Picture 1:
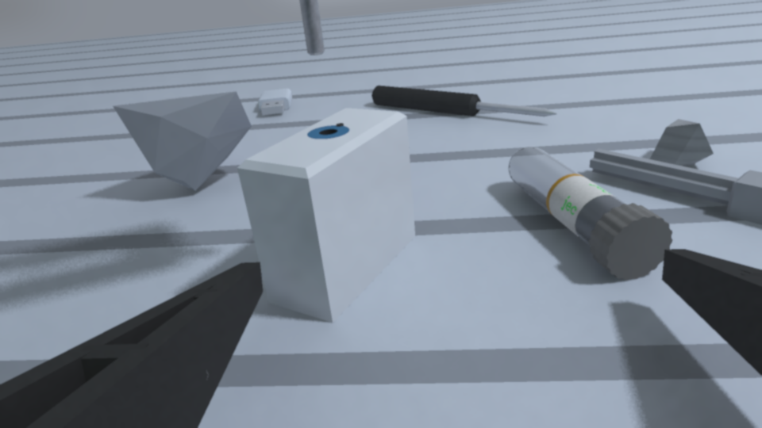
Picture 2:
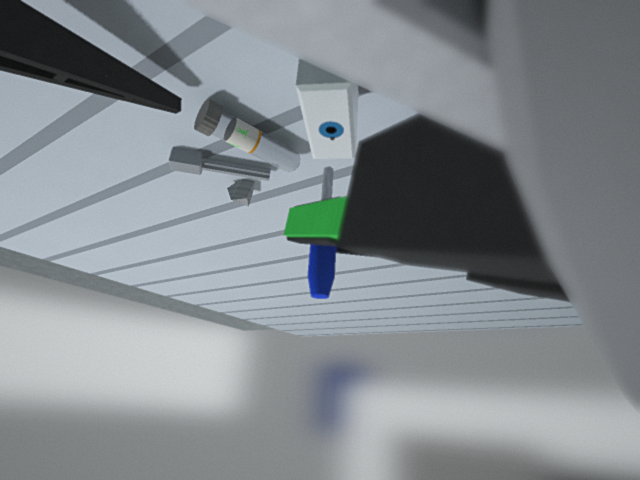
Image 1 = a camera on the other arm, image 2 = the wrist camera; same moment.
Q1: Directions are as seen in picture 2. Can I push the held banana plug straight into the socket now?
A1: Yes. It's lined up and straight, so slide it straight in.
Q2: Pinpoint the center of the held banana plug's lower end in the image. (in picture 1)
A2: [316, 54]
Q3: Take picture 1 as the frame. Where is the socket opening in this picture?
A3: [328, 132]
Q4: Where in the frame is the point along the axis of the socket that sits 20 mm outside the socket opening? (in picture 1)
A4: [316, 48]
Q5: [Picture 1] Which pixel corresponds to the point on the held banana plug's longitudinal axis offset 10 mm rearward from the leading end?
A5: [309, 8]
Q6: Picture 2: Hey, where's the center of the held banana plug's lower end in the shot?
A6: [328, 168]
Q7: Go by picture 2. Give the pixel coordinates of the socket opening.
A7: [331, 130]
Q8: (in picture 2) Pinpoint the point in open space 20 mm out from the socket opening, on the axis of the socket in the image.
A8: [328, 171]
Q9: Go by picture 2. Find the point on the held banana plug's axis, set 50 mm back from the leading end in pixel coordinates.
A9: [319, 293]
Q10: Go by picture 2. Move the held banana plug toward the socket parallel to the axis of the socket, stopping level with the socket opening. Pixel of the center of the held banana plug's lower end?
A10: [331, 129]
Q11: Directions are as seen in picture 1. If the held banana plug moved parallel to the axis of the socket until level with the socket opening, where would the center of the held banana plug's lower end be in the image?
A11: [327, 132]
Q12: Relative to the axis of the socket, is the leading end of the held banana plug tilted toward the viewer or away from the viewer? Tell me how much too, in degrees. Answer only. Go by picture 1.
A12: 0°
